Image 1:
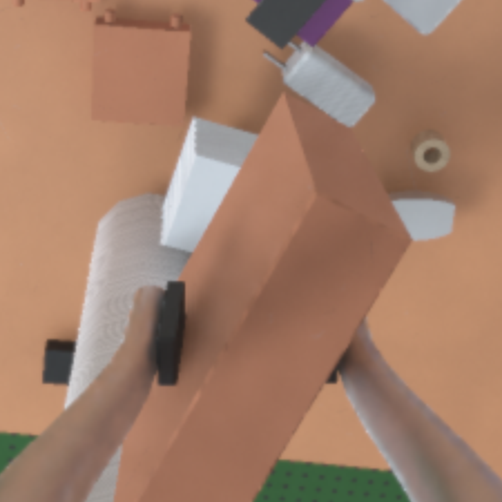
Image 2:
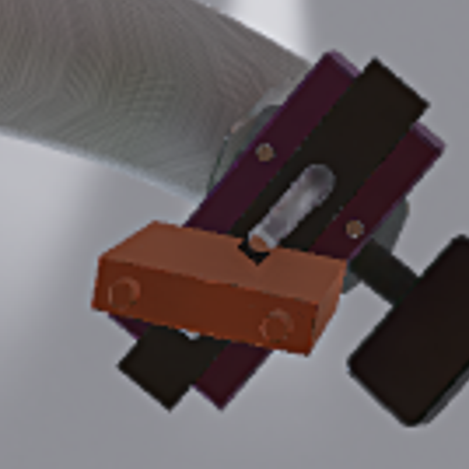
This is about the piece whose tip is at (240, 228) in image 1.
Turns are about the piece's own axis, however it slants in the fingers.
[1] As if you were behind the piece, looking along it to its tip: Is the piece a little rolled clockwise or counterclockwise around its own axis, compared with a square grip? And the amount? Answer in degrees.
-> 29° clockwise
